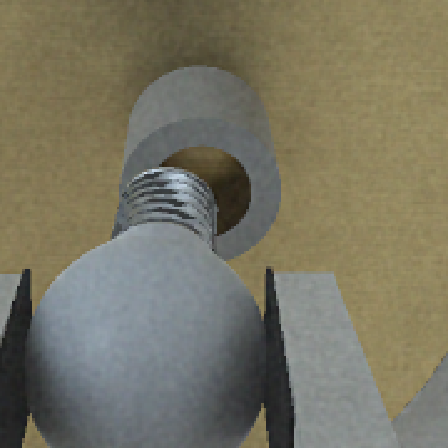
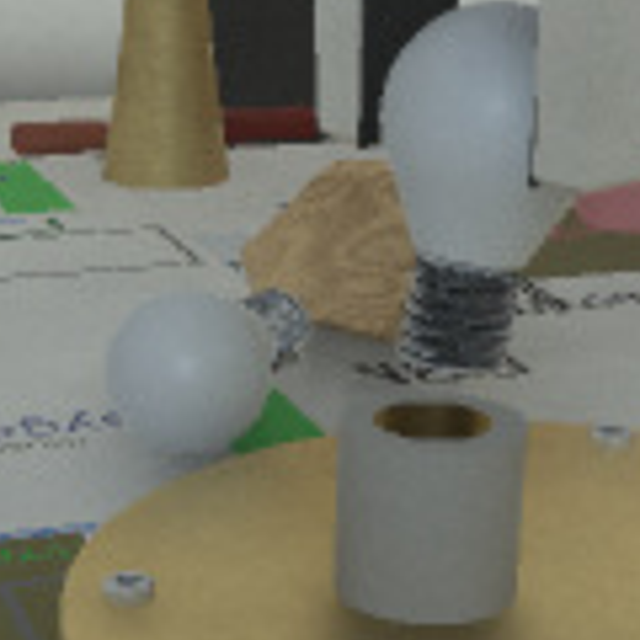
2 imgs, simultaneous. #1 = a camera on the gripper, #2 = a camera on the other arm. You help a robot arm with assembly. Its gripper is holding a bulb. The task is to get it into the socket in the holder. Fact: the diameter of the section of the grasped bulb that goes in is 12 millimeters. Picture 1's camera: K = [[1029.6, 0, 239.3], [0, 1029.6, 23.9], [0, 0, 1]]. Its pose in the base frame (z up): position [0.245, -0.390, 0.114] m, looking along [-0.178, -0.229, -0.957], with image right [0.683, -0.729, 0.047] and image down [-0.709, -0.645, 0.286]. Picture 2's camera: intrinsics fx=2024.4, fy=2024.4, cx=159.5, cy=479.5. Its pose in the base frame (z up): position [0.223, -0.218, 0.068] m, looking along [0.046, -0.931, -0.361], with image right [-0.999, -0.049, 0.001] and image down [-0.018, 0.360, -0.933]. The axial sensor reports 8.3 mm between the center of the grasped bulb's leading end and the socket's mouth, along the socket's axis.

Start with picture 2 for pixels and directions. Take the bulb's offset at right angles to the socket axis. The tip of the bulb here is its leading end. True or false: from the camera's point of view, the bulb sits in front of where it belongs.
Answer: True

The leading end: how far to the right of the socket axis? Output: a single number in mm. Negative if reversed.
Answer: 1.4

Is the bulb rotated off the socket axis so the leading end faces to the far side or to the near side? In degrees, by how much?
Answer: Near side, 3°

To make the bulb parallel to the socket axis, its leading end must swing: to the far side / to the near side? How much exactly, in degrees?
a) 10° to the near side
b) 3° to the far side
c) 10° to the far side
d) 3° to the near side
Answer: b

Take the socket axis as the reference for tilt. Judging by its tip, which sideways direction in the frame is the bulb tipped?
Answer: Left

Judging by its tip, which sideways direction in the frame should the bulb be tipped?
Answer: Right
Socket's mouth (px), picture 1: [200, 193]
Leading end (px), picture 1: [168, 206]
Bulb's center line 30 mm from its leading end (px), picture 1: [143, 387]
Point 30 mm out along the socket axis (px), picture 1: [204, 324]
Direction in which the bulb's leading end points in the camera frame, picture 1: [0.01, -0.40, 0.92]
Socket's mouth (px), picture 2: [432, 420]
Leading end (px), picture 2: [449, 362]
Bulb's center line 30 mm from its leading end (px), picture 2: [501, 82]
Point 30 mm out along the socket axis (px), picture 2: [446, 152]
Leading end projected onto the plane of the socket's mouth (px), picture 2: [445, 434]
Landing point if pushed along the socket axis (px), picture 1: [169, 177]

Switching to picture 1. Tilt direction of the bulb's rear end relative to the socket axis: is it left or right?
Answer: Left
